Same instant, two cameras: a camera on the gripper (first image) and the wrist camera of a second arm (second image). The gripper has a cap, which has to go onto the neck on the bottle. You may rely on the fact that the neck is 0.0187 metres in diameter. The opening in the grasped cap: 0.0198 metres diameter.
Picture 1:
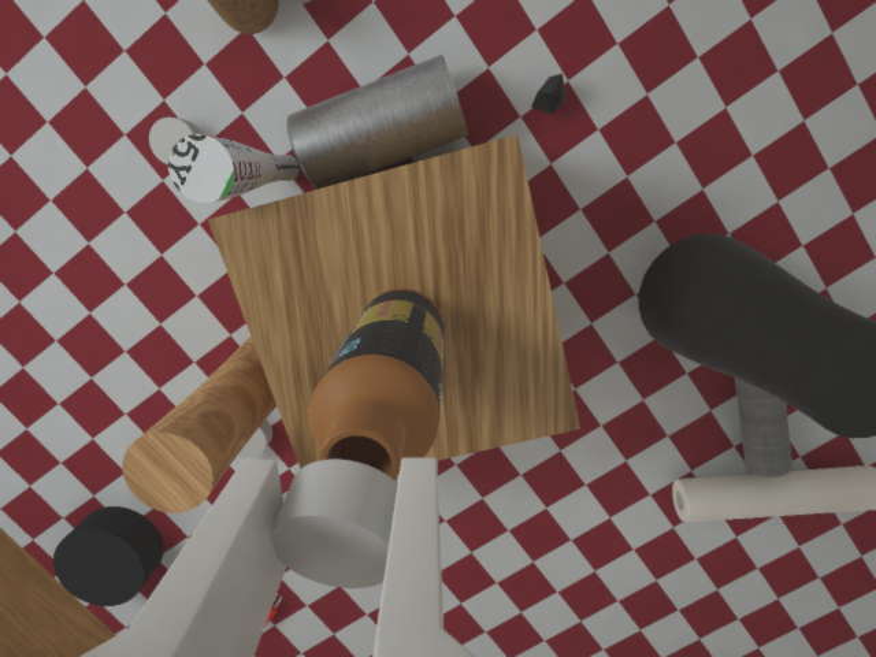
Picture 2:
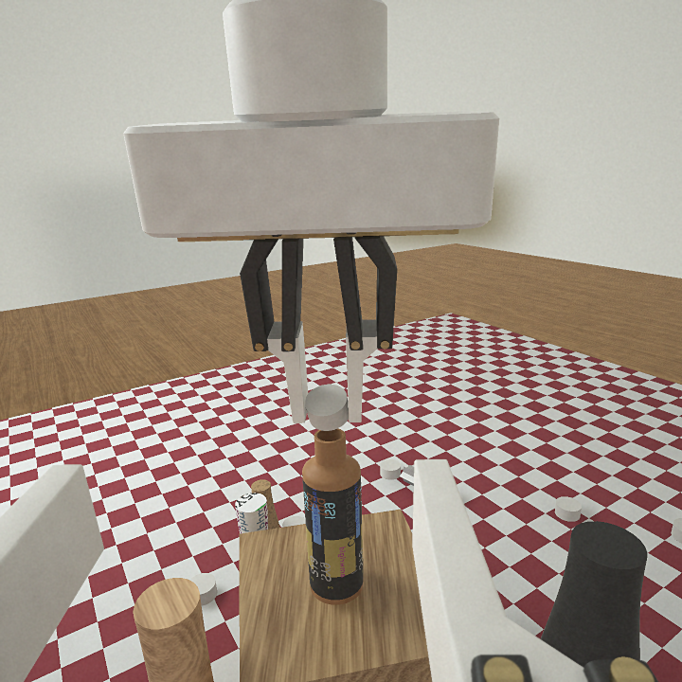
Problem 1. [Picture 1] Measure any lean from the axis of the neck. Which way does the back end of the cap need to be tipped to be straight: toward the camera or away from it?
The back end needs to be tipped toward the camera.
